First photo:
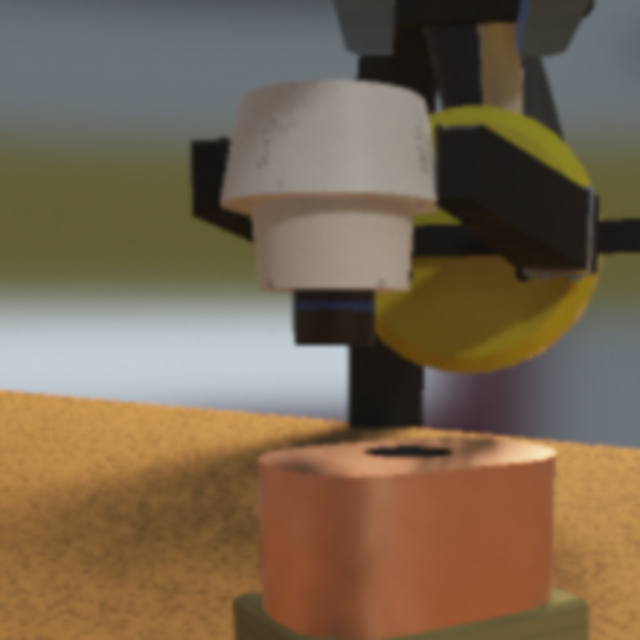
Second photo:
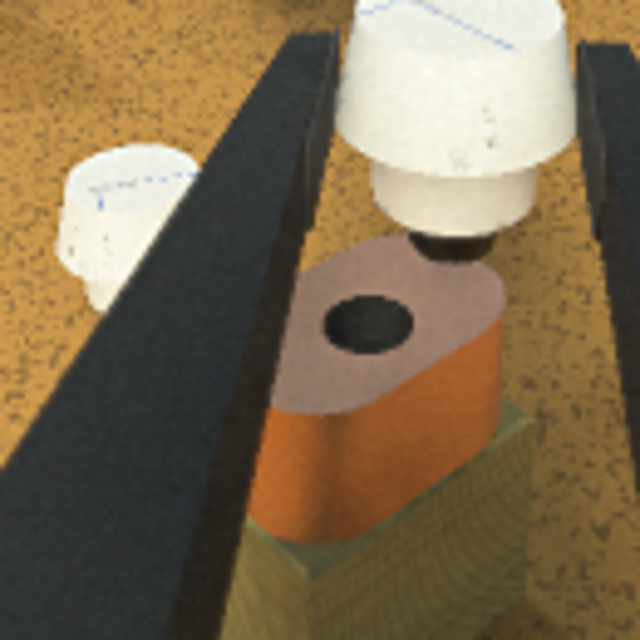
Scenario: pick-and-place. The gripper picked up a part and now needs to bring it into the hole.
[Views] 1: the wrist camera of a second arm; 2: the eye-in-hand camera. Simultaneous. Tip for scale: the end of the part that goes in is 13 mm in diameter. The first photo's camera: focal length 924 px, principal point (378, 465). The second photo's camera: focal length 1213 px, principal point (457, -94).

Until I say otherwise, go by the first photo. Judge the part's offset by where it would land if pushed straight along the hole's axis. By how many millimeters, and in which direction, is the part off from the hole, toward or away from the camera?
4.6 mm away from the camera

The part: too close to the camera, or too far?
Too far

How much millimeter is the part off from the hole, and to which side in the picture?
11.7 mm to the left

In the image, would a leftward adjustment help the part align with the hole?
No
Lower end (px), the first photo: (334, 345)
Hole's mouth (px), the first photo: (408, 451)
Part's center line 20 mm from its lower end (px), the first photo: (333, 216)
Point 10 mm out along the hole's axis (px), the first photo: (408, 388)
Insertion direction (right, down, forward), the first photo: [0.00, 0.99, 0.16]
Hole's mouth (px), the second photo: (368, 323)
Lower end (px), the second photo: (452, 239)
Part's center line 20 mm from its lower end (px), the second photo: (456, 119)
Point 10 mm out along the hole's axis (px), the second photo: (368, 268)
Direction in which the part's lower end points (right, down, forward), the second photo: [-0.03, 0.94, 0.33]
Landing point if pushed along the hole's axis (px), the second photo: (449, 332)
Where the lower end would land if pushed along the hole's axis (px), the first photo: (335, 448)
